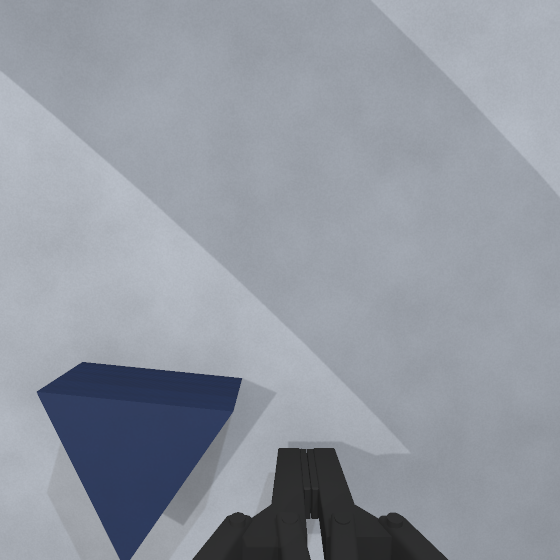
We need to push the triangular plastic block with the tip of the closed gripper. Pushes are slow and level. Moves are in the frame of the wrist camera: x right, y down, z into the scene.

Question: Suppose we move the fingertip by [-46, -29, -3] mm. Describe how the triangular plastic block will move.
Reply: It slides, and turns counterclockwise by about 40° (seen from above).
